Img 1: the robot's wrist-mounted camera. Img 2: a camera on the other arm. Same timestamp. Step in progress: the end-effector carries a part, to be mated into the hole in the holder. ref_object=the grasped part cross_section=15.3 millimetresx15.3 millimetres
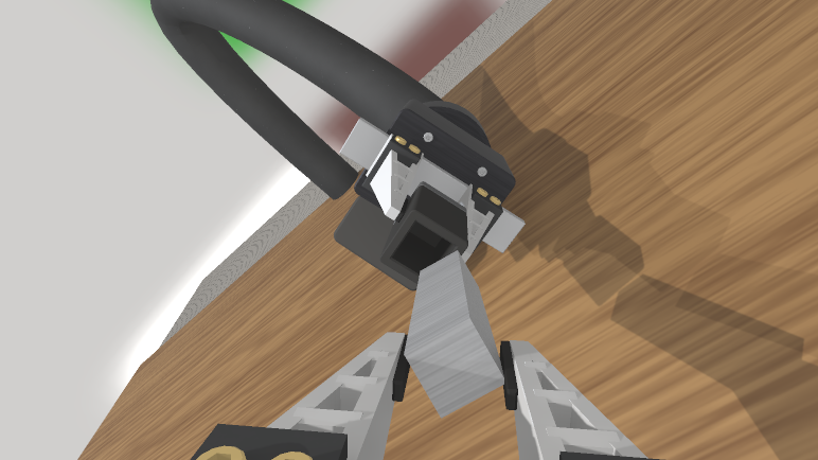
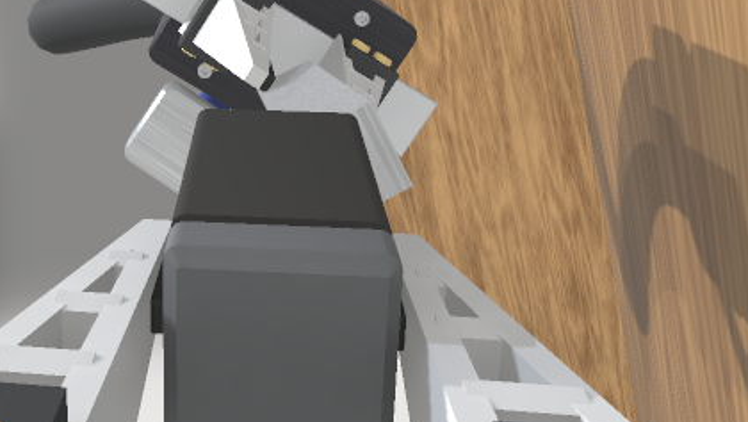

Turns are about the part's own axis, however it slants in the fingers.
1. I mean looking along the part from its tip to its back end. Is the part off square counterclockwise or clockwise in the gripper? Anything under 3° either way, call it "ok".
clockwise
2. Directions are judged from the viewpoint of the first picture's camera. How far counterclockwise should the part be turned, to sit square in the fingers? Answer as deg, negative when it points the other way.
-32
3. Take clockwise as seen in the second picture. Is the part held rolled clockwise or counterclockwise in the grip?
clockwise
